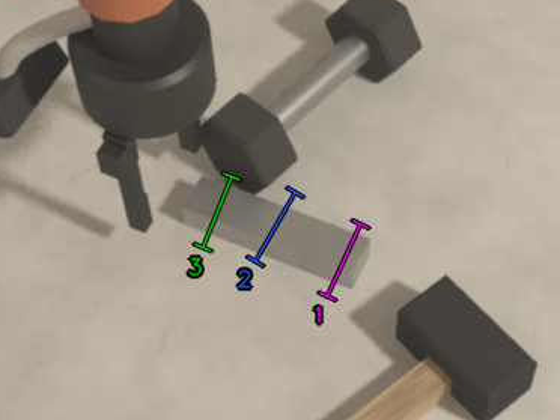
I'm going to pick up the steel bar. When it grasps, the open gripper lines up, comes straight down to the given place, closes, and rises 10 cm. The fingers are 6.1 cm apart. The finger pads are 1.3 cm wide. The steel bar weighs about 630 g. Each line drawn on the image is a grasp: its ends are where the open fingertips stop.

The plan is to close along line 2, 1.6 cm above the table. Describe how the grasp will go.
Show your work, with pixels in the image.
Open fingertips: (255, 261) and (295, 192)
Way in: clear.
The fingers overlap it by 0.5 cm from their tips.
Width at the pads: 2.9 cm
Once gripped, the pads press on it head-on.
Weight: about 630 g
Center of mass: (276, 231), 0.1 cm horizontally from the middle of where it's gripped
The pads can hold that.
Answer: It's held firmly, and lifts cleanly.
